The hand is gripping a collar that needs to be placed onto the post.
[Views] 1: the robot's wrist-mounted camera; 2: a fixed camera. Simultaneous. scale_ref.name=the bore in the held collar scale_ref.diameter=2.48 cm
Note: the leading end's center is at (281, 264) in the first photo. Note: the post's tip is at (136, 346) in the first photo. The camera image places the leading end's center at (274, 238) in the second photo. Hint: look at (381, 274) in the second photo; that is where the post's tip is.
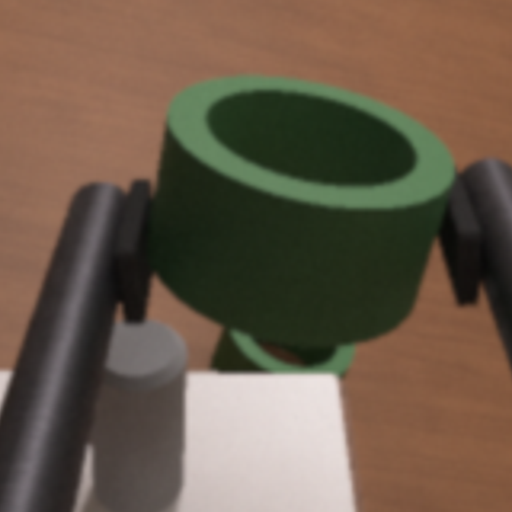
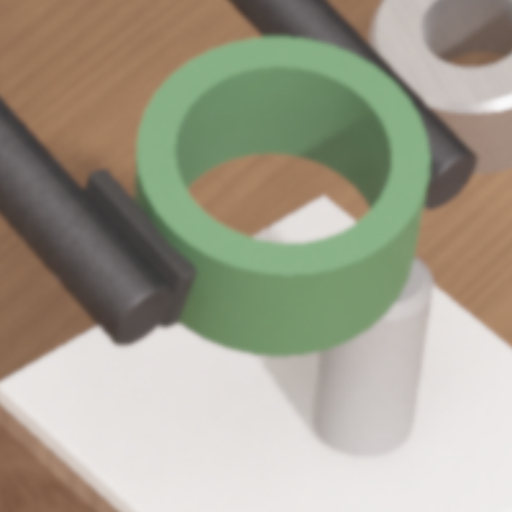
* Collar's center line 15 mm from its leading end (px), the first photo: (307, 155)
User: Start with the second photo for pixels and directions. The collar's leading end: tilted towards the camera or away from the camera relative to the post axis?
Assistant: Away
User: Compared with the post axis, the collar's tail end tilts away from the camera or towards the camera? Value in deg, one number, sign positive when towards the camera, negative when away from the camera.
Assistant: 11.3
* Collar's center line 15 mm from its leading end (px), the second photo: (282, 166)
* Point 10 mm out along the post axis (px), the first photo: (135, 288)
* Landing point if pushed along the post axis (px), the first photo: (273, 357)
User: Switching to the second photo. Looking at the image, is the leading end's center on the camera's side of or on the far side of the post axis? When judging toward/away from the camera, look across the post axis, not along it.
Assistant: Camera's side
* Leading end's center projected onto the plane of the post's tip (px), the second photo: (265, 331)
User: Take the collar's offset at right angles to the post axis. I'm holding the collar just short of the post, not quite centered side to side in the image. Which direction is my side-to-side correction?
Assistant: Rightward.
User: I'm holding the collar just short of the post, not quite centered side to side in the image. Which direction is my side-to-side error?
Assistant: Leftward.
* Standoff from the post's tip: 16 mm
